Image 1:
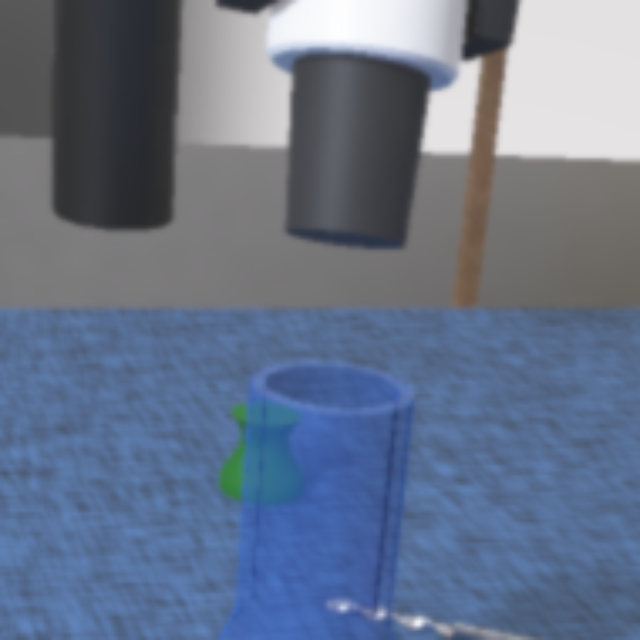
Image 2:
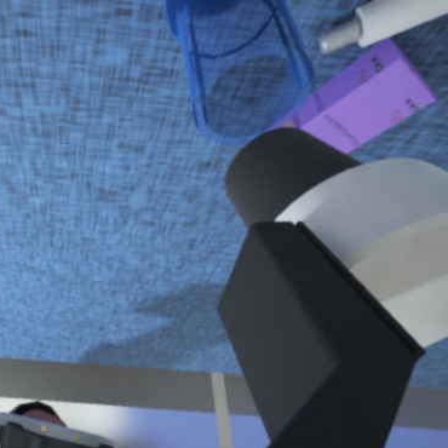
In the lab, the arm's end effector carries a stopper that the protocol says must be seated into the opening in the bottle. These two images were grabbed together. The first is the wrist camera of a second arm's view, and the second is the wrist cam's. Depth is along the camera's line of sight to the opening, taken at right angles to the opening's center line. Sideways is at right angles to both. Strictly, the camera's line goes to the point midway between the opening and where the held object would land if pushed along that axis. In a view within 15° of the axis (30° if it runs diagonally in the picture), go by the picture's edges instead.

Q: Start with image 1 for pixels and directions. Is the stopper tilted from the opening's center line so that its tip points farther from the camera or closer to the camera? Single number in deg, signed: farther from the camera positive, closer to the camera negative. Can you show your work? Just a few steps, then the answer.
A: If it were straight, the stopper would be seen about 77° from end-on
It's seen about 97° from end-on
Its rear end leans 97 - 77 = 20° farther from the camera, so its tip points closer to the camera
So: -20
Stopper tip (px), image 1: [345, 239]
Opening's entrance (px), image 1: [332, 386]
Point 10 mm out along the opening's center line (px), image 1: [336, 333]
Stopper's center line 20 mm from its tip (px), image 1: [357, 123]
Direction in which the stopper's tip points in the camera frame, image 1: [-0.11, 0.98, 0.15]
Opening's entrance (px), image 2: [250, 101]
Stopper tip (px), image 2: [269, 171]
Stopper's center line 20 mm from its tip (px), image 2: [315, 216]
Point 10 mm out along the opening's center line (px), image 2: [256, 124]
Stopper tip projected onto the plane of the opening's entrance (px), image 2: [250, 101]
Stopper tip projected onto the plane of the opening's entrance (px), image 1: [333, 386]
